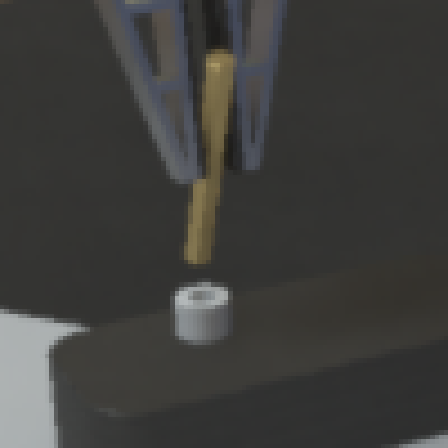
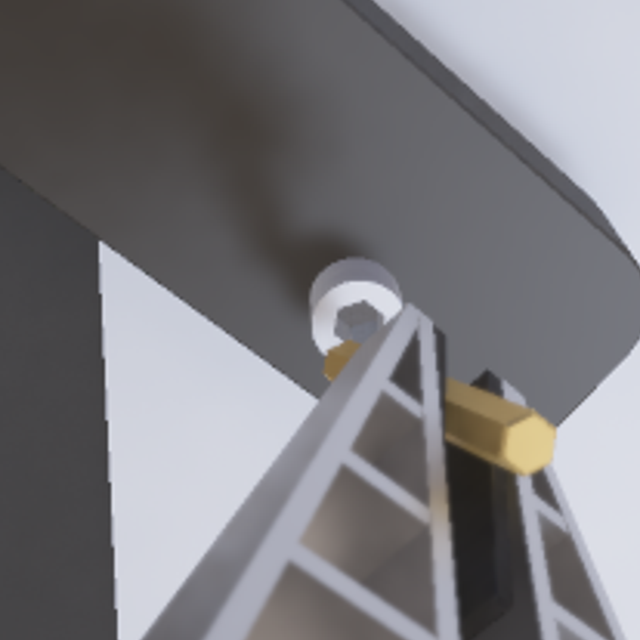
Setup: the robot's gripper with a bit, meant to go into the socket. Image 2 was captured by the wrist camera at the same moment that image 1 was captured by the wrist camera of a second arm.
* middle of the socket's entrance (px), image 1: (202, 296)
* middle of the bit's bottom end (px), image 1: (197, 257)
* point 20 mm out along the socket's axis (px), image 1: (197, 202)
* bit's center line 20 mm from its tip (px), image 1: (207, 180)
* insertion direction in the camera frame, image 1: [0.04, 0.89, 0.45]
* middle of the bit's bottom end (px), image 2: (344, 363)
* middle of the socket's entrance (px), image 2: (359, 324)
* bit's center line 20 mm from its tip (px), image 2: (407, 390)
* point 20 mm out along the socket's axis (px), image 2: (372, 401)
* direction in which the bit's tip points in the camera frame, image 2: [-0.44, -0.14, 0.89]
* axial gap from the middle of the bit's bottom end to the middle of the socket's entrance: 7.4 mm
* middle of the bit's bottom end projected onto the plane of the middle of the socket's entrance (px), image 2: (341, 337)
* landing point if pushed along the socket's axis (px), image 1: (199, 291)

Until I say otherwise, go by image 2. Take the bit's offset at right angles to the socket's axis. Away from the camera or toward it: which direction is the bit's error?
Away from the camera.

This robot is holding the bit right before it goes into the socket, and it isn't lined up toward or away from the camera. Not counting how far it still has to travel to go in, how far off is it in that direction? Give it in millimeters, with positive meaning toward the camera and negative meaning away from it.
-1.2 mm

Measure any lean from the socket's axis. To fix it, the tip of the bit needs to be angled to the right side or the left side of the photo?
It needs to be angled to the right side.

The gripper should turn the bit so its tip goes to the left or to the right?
So the tip goes to the right.

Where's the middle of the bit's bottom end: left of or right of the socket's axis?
left

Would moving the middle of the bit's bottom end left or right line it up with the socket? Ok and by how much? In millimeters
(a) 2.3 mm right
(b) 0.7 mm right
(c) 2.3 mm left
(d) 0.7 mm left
a

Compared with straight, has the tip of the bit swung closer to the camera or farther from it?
farther

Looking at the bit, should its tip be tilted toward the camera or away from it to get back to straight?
toward

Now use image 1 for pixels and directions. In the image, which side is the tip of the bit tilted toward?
Left

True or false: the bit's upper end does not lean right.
false
